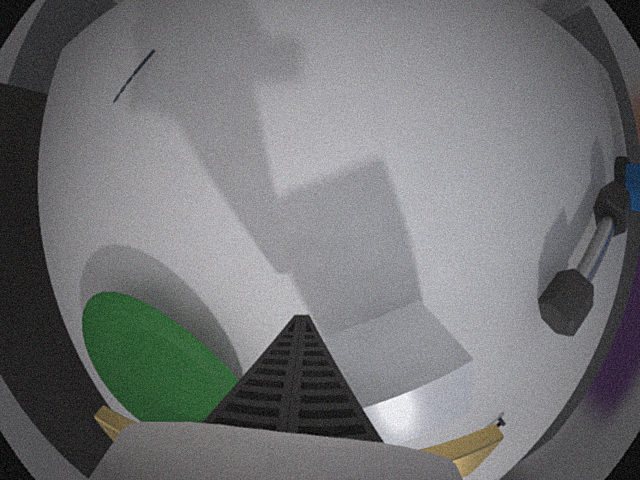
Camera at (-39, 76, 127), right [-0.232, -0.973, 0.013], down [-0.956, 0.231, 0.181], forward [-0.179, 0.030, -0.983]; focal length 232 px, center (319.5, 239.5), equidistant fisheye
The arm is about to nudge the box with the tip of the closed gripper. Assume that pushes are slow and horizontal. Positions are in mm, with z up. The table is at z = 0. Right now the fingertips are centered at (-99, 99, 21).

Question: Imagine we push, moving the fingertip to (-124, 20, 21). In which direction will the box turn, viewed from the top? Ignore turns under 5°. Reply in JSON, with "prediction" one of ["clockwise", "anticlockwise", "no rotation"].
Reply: {"prediction": "clockwise"}
